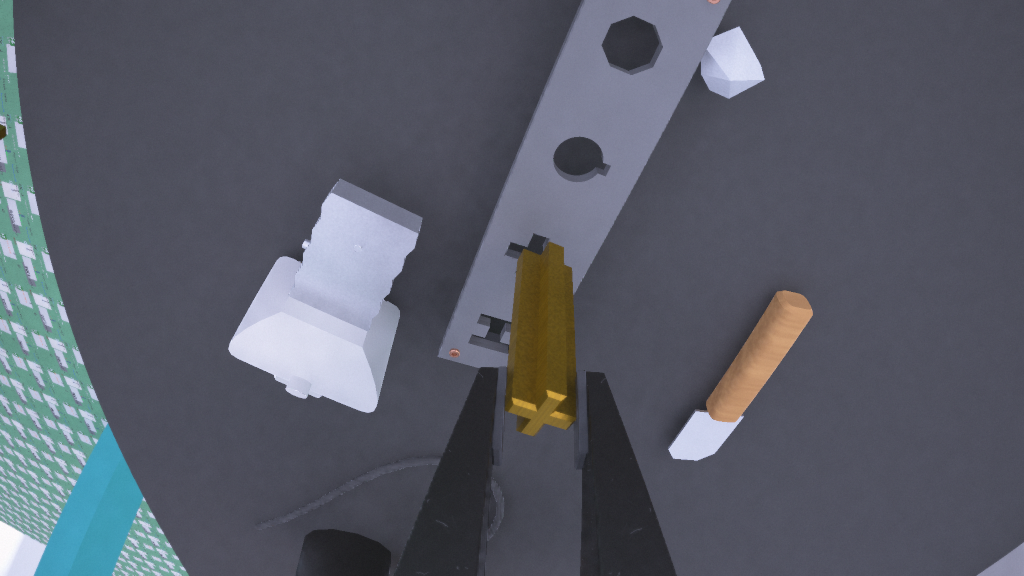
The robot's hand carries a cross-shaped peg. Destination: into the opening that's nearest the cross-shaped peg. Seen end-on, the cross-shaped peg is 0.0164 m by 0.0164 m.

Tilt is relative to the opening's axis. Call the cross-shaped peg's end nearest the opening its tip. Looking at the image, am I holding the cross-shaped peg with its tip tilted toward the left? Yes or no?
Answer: No
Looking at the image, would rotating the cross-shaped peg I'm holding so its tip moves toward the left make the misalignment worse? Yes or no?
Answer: No
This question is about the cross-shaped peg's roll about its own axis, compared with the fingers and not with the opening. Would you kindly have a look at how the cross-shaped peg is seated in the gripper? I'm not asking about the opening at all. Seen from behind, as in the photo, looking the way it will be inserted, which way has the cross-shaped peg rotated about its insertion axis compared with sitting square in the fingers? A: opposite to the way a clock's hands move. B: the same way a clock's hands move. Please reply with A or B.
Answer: B
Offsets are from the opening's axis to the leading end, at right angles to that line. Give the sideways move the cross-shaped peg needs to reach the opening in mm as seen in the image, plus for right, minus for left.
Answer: -4.0 mm
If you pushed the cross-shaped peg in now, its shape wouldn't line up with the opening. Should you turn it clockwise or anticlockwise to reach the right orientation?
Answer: Turn it anticlockwise.
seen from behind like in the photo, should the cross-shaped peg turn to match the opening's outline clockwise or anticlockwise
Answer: anticlockwise
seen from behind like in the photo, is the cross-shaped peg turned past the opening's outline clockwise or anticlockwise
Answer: clockwise
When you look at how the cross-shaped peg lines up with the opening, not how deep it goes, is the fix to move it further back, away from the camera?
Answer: Yes
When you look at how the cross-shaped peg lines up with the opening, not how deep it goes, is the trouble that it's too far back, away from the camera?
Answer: No
